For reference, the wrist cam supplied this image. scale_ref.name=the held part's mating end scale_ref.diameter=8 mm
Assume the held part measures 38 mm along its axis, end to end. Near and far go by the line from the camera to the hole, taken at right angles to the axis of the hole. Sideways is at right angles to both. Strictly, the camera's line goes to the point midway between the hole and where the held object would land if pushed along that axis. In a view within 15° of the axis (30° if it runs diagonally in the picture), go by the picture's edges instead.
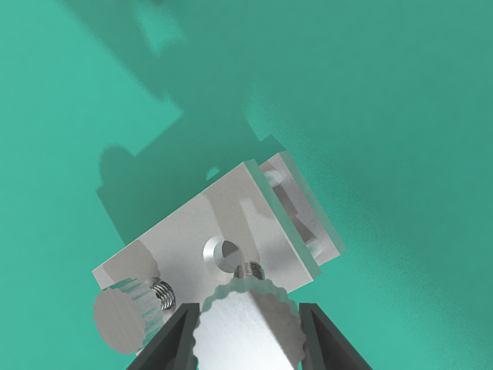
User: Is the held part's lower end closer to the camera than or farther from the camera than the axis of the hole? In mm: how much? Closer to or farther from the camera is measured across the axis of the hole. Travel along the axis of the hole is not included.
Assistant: 8.0 mm closer

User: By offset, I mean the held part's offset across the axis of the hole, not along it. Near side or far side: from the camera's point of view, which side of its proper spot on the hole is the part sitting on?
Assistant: Near side

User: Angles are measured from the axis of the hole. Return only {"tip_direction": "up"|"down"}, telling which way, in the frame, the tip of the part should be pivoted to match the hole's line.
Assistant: {"tip_direction": "down"}

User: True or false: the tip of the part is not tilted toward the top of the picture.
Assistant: False

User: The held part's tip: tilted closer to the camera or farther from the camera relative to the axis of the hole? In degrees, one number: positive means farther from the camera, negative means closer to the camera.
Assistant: +26

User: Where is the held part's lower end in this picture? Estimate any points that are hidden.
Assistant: [249, 275]

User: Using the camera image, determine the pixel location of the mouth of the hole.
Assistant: [223, 259]

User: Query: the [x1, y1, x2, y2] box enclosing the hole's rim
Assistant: [209, 242, 238, 275]

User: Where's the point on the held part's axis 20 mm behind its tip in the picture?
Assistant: [249, 305]

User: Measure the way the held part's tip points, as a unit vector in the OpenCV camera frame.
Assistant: [0.00, -0.11, 0.99]

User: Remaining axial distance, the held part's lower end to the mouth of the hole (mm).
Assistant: 5.2 mm

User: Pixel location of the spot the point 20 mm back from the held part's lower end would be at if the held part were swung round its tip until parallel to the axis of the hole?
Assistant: [204, 307]

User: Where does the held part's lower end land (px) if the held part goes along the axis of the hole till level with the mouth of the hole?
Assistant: [258, 268]
